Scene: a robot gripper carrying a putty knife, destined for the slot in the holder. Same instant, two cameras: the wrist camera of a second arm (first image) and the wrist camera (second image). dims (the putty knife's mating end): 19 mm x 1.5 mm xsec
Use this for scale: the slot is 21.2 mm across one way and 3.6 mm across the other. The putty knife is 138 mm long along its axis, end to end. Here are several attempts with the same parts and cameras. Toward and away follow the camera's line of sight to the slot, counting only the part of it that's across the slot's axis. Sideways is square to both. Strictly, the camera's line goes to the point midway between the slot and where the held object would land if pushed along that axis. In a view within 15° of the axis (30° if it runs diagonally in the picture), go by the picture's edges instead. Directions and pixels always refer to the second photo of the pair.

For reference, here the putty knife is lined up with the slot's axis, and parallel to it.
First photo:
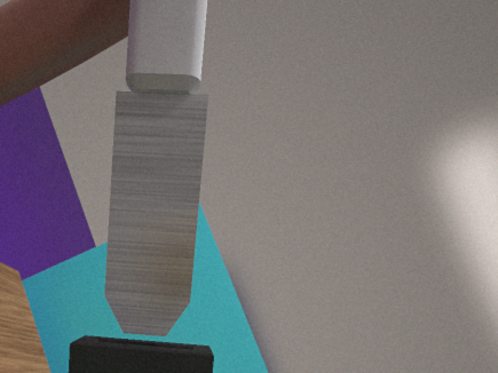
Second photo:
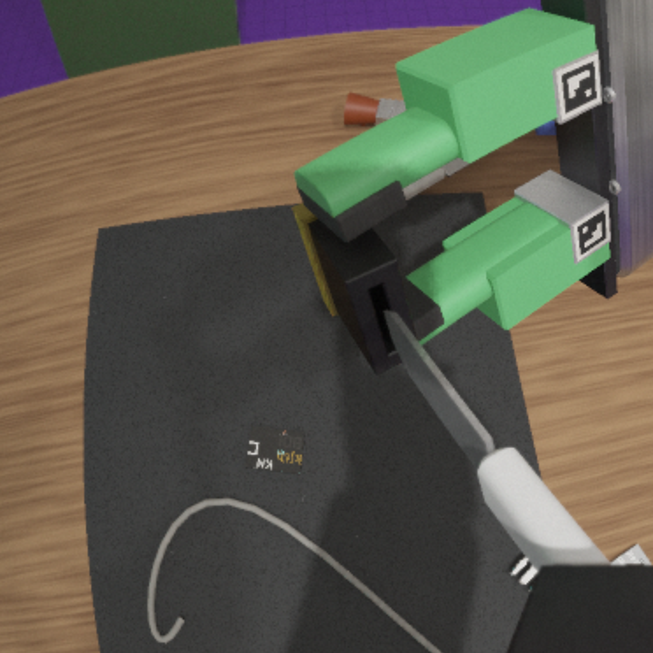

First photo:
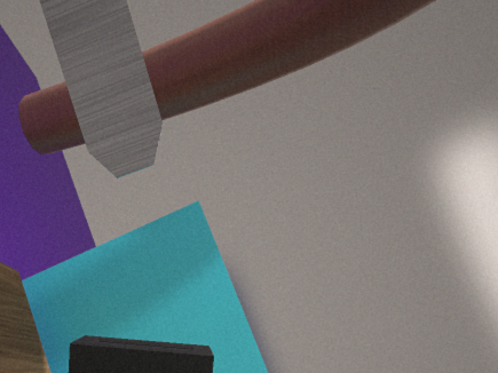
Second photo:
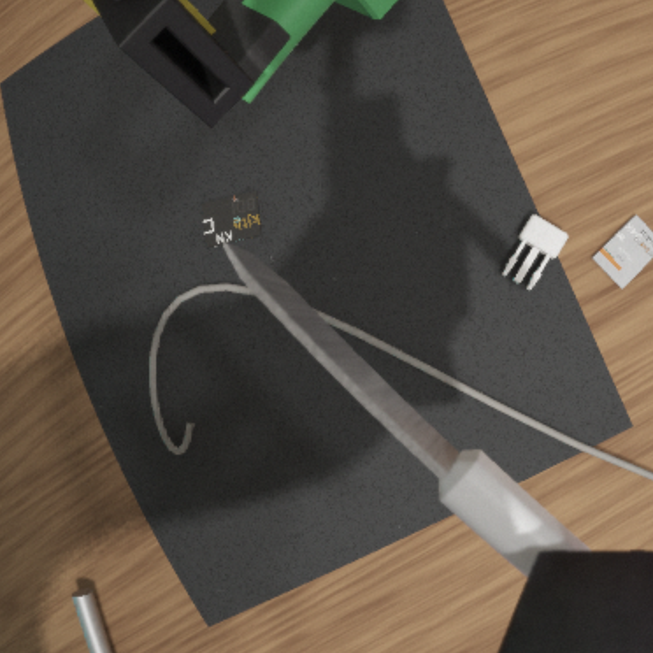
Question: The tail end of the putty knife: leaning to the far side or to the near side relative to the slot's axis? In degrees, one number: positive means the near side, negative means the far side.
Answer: -21.2
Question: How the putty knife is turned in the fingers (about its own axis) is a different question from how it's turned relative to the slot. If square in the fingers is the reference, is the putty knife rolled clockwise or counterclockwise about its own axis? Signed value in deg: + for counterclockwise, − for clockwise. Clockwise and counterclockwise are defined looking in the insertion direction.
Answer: 32.3
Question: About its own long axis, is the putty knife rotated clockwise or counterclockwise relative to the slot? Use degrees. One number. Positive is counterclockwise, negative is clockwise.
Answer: -0.2
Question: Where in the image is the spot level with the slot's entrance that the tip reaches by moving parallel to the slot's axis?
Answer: (162, 133)

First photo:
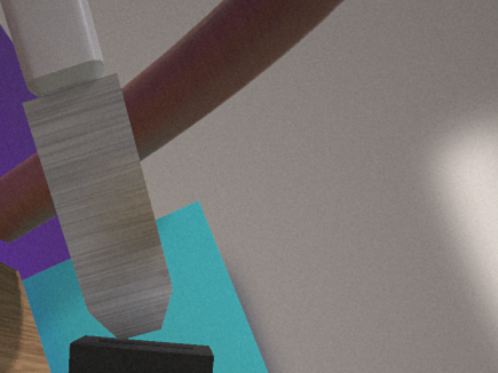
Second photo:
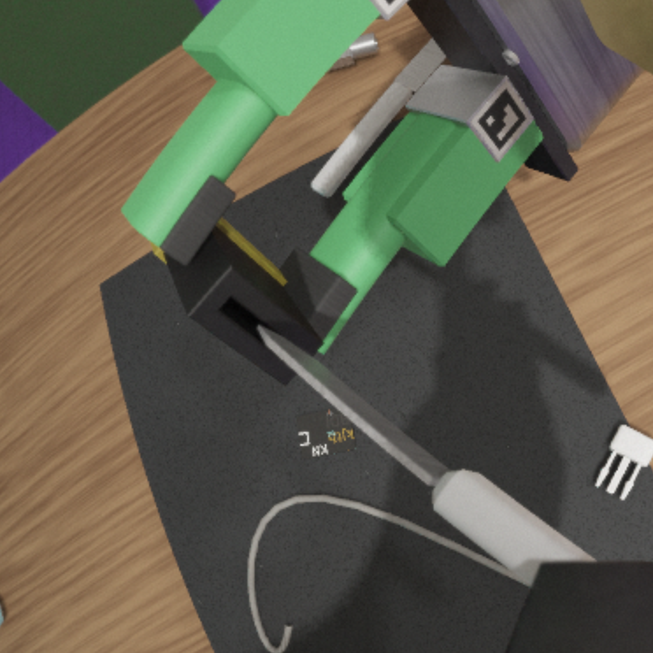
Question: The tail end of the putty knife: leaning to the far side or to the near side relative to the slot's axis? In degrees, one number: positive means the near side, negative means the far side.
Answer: -16.3
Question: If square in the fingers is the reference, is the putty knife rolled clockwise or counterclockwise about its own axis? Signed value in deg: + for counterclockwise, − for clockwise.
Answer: 28.2
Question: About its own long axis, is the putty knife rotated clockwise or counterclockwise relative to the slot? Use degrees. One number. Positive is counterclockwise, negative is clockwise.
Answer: 4.2
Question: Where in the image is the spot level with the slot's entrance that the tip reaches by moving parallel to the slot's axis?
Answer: (267, 327)

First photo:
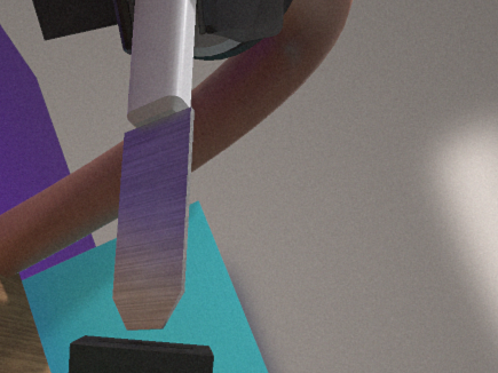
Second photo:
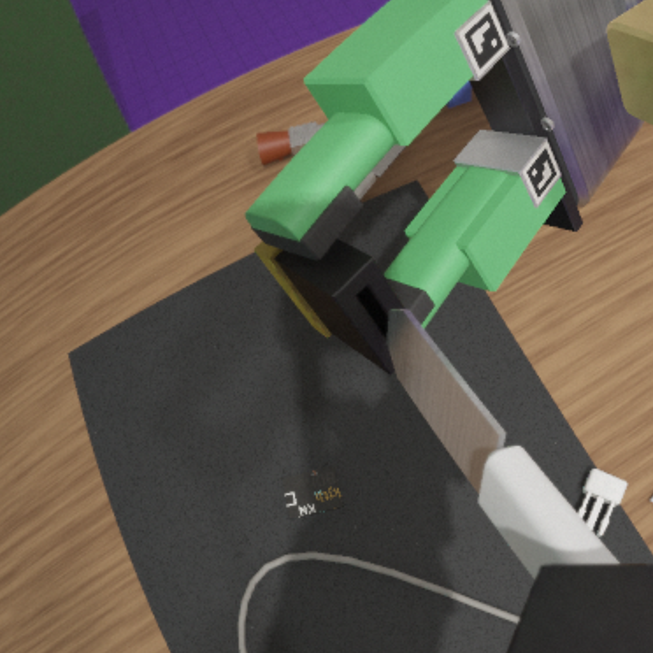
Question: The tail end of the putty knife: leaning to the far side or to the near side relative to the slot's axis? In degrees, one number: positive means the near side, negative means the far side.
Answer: 2.9
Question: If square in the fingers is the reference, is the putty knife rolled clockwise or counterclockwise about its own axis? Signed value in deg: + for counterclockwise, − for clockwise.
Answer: -17.9
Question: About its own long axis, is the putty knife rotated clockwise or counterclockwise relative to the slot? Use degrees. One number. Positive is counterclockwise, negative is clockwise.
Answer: -31.3
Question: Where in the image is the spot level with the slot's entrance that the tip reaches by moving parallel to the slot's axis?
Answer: (381, 321)

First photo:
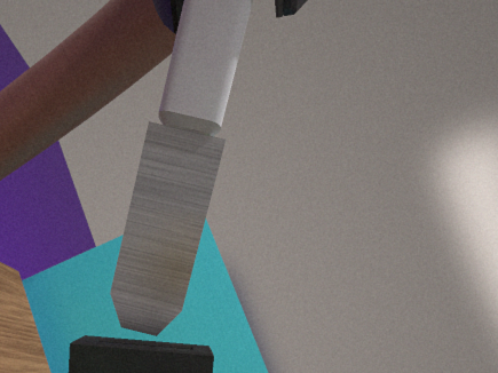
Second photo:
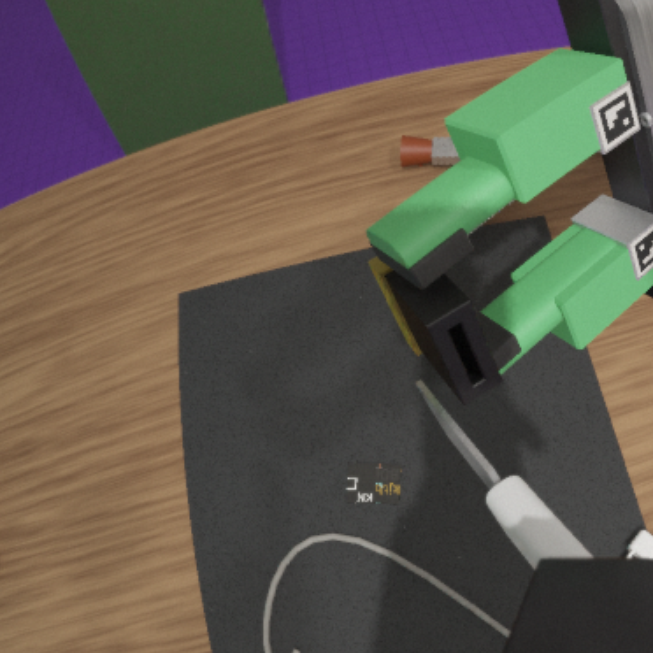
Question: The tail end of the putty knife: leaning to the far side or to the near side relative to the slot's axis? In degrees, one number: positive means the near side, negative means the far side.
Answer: 9.3
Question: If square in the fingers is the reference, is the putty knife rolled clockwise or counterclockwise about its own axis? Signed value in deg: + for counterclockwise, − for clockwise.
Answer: 8.8
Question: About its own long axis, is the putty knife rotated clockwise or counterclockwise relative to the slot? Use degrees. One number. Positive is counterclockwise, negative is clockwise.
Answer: 1.0
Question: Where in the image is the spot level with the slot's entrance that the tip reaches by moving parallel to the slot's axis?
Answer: (422, 393)
